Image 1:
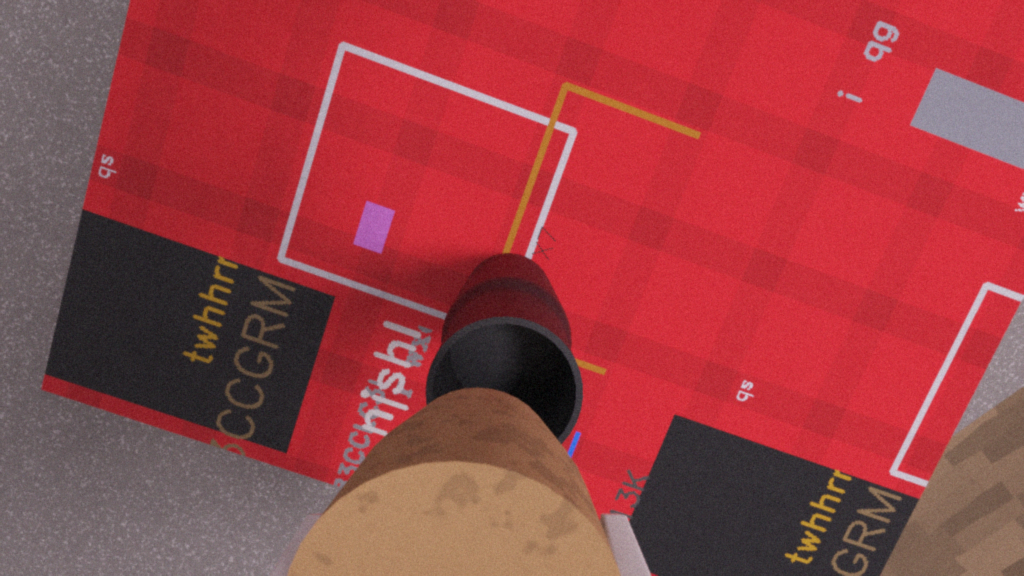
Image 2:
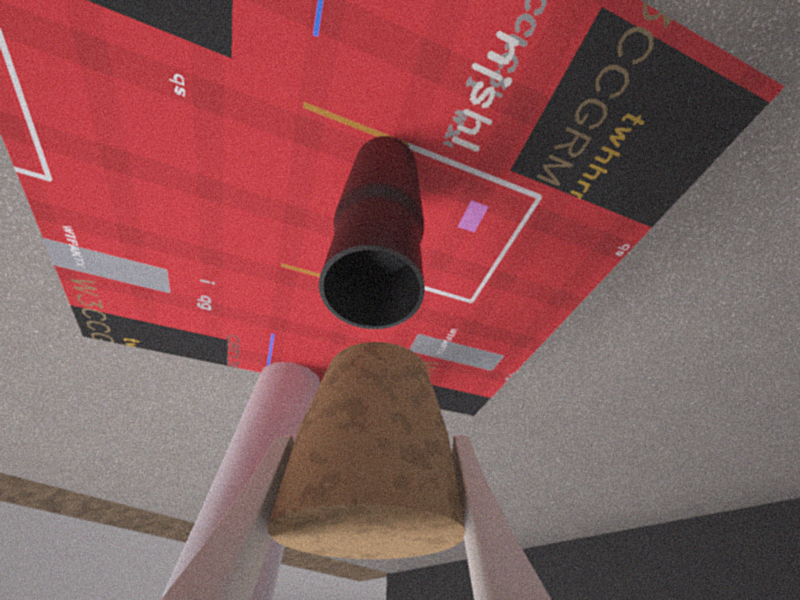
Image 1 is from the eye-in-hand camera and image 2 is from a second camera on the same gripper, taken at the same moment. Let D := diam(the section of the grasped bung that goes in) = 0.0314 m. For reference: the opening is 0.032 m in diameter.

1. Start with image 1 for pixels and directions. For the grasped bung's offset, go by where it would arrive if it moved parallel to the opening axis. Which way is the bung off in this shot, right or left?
It's off to the left.
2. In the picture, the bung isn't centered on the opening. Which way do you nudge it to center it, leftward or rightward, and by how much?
Rightward, 3.8 mm
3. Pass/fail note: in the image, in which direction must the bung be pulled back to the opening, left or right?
Right
